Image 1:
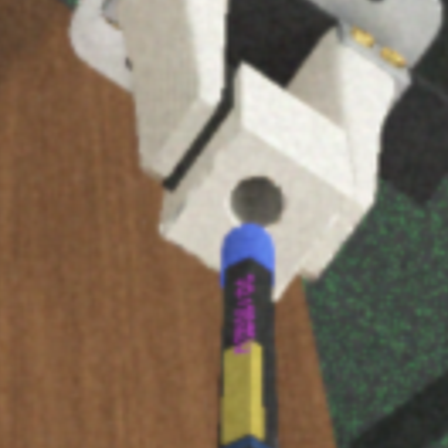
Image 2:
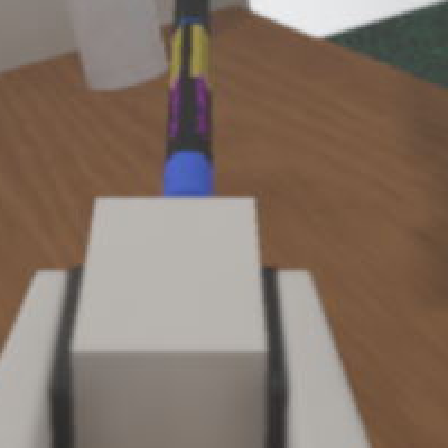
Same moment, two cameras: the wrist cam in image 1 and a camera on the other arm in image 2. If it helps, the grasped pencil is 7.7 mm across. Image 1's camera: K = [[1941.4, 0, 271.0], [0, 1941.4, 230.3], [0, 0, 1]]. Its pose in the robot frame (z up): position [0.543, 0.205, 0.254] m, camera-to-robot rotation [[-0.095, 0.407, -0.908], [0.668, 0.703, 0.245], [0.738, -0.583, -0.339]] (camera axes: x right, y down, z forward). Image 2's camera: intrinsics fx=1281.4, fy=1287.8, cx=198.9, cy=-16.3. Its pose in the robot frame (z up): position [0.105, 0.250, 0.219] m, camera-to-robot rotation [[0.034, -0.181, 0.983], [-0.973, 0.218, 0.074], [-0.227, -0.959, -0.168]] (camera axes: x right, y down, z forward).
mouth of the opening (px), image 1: [256, 203]
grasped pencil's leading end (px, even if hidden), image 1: [247, 246]
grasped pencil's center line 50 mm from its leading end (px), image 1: [247, 381]
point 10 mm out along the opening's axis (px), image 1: [256, 224]
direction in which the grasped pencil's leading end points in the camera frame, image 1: [-0.01, -0.32, 0.95]
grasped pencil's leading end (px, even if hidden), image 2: [187, 215]
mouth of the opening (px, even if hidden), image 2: [184, 260]
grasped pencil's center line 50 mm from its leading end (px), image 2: [190, 84]
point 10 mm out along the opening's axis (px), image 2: [185, 224]
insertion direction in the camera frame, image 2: [0.00, 0.32, -0.95]
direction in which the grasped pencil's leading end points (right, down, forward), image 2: [0.00, 0.32, -0.95]
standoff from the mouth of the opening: 16.1 mm
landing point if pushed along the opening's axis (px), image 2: [186, 273]
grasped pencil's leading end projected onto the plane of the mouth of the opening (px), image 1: [247, 212]
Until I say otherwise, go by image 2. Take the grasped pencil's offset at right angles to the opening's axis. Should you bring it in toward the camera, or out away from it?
In toward the camera
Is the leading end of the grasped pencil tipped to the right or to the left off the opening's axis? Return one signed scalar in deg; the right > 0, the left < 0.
0
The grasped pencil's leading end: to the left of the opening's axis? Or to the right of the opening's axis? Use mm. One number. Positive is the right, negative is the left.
0.3
